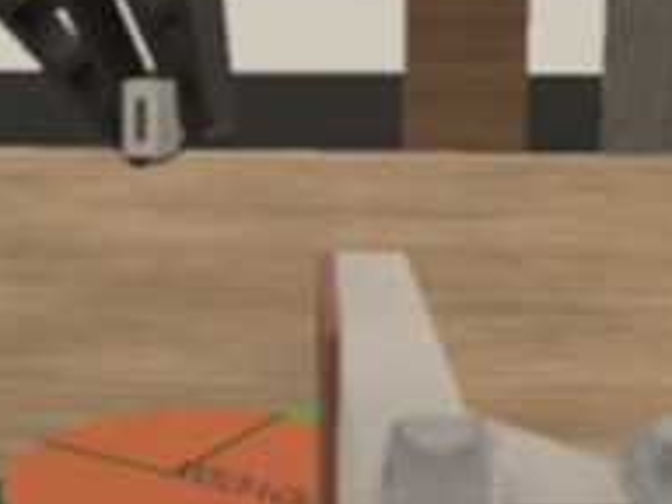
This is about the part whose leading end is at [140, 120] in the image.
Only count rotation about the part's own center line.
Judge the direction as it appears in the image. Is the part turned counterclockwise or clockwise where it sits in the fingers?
Clockwise
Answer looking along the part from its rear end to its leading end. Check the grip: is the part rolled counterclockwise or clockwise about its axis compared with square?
Counterclockwise
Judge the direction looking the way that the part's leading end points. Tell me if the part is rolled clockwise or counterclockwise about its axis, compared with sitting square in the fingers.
Counterclockwise
